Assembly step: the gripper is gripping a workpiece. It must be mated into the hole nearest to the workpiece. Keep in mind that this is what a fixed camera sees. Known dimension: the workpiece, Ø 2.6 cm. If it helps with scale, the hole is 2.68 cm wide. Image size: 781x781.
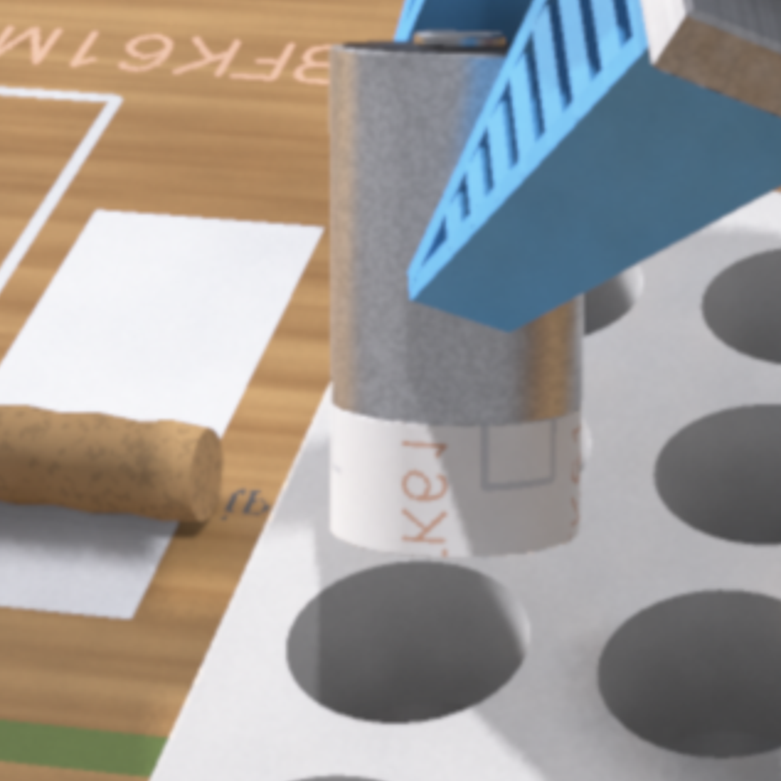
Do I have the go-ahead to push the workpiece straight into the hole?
No. Swing the workpiece's back end 6° to the left and 26° toward the viewer, pivoting on its tip. Shift the workpiece 6 mm to the left and 2 mm away from the viewer. Then push it straight in.
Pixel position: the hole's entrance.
(407, 639)
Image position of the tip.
(455, 531)
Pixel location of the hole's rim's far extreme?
(400, 561)
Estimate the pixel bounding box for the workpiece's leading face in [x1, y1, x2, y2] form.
[332, 505, 578, 560]
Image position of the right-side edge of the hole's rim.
(529, 626)
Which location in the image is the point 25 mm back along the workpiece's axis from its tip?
(457, 294)
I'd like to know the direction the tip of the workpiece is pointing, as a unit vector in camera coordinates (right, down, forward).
[-0.03, 0.97, 0.25]
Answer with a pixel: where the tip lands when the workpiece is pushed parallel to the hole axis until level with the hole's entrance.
(467, 643)
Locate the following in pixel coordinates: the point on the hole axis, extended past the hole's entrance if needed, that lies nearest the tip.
(394, 527)
